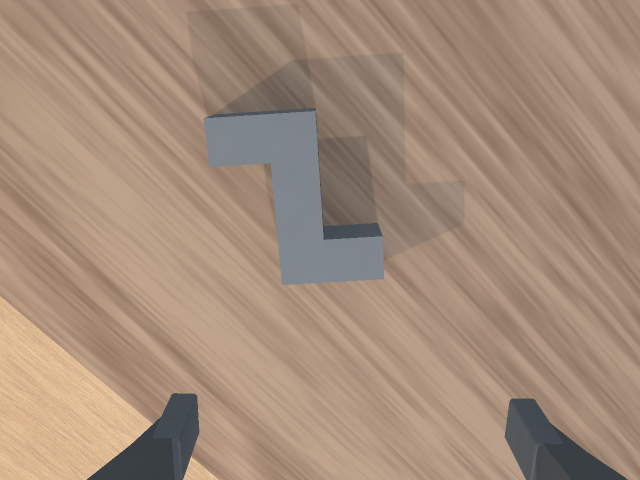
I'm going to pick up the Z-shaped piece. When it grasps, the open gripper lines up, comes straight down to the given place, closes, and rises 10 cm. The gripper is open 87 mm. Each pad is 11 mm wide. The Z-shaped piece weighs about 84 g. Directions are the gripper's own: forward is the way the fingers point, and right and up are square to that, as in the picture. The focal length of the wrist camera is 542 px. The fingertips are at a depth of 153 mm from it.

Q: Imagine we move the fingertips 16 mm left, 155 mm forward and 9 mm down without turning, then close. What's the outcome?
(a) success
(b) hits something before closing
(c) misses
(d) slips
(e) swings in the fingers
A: a
